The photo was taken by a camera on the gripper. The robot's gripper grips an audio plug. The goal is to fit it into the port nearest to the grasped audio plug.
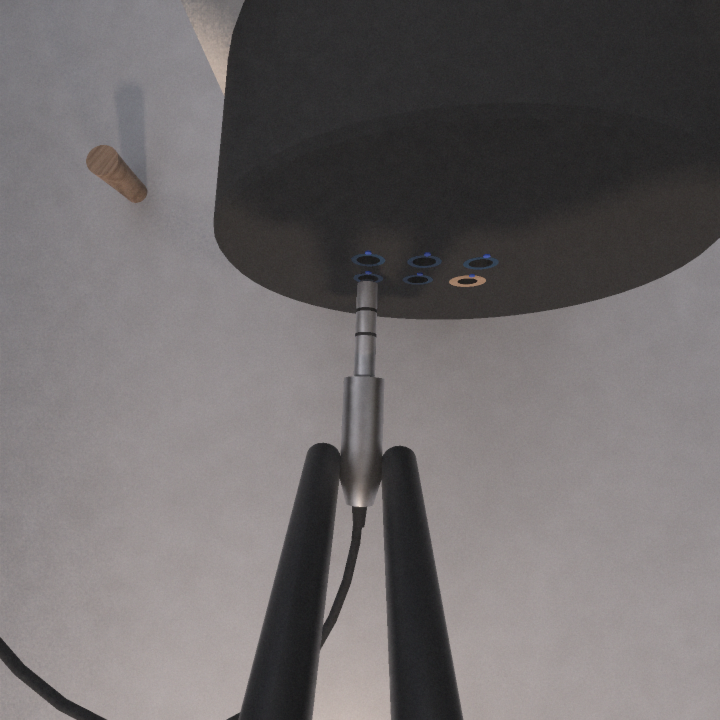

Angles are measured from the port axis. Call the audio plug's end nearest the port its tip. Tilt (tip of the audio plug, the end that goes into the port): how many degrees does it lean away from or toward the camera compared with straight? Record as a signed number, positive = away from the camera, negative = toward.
2°
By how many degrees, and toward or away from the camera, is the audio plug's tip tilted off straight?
2 degrees, away from the camera.
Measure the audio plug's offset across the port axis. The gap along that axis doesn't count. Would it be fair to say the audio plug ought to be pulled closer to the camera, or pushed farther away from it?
pulled
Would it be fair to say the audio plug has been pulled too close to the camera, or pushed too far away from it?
pushed
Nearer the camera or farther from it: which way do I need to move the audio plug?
Nearer the camera.
